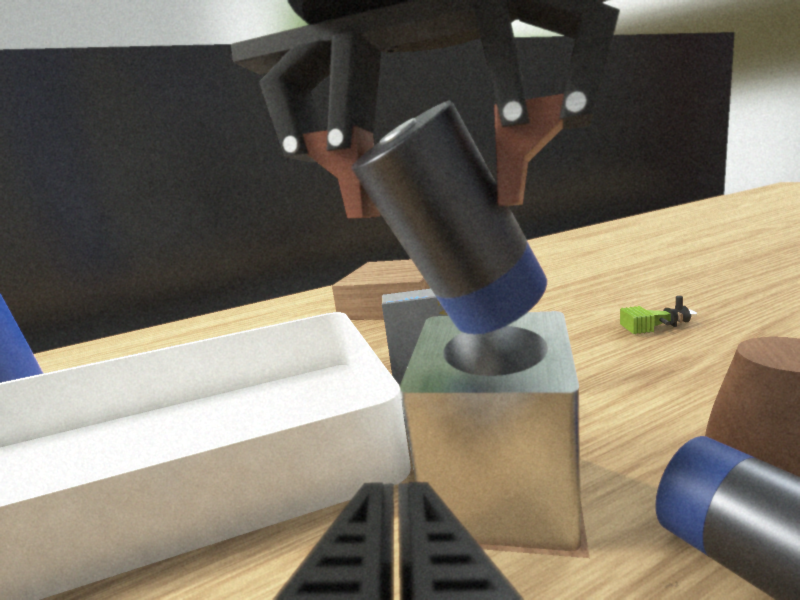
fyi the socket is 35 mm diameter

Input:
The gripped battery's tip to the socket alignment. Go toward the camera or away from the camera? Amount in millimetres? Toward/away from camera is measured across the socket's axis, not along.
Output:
0 mm
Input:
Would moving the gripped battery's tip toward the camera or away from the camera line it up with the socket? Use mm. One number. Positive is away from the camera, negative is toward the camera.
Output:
0
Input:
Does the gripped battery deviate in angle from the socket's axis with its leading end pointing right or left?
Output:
right
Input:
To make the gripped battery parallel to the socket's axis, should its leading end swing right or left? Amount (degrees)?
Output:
left, 23 degrees
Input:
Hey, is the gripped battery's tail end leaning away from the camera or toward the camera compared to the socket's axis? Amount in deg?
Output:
toward, 8 degrees
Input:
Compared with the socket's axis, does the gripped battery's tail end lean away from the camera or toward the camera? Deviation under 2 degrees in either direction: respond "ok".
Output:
toward
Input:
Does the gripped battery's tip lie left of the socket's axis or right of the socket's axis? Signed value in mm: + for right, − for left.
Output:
+3
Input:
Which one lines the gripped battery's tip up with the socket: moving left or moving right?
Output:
left
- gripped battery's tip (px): (499, 300)
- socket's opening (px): (494, 348)
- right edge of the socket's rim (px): (547, 345)
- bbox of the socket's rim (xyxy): [443, 325, 547, 375]
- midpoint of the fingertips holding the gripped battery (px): (433, 211)
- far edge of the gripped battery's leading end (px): (494, 277)
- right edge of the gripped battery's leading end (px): (547, 279)
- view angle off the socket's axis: 61 degrees
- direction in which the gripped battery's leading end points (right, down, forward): [0.53, 0.76, 0.37]
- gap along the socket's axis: 18 mm
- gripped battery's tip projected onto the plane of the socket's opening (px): (503, 348)
